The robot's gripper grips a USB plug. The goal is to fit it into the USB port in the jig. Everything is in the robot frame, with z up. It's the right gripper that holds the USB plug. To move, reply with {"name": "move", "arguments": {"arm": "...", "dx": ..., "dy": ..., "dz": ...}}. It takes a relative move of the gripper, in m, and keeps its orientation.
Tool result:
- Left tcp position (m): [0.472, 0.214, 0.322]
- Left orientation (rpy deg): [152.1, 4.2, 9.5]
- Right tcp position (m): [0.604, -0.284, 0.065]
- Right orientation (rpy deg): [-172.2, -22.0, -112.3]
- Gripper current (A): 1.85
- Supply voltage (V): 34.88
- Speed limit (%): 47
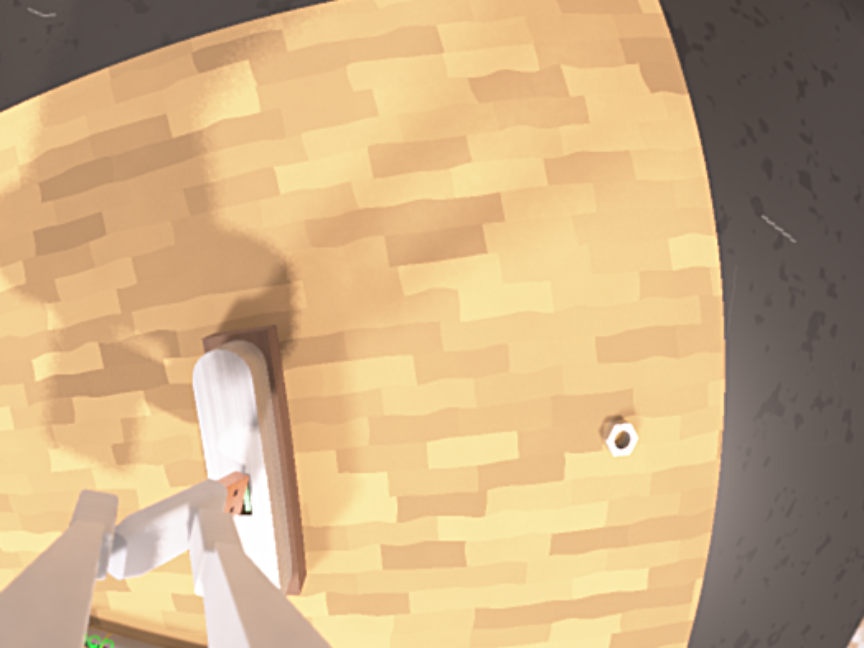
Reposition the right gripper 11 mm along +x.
{"name": "move", "arguments": {"arm": "right", "dx": 0.011, "dy": 0.000, "dz": 0.000}}

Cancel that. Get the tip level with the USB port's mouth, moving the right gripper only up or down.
{"name": "move", "arguments": {"arm": "right", "dx": 0.000, "dy": 0.000, "dz": -0.003}}

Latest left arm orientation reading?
[152.1, 4.2, 9.5]
